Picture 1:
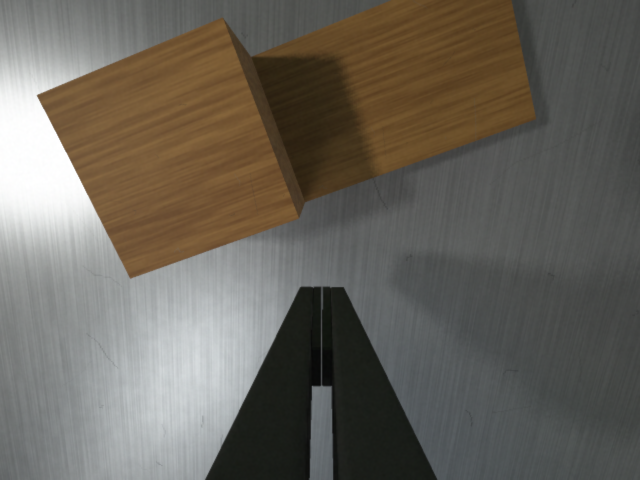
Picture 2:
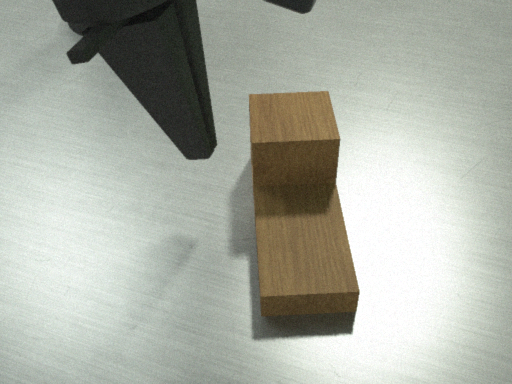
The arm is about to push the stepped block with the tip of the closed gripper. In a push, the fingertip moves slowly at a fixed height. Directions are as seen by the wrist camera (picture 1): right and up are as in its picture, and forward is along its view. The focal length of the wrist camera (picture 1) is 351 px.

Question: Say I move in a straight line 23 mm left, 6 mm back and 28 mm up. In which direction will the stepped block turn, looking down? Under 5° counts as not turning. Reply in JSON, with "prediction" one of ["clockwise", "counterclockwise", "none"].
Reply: {"prediction": "clockwise"}

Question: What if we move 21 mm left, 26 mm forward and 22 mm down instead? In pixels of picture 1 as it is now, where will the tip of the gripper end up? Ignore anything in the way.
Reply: (267, 349)

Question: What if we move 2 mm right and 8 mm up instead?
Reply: (327, 279)

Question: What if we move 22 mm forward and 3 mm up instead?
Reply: (321, 284)
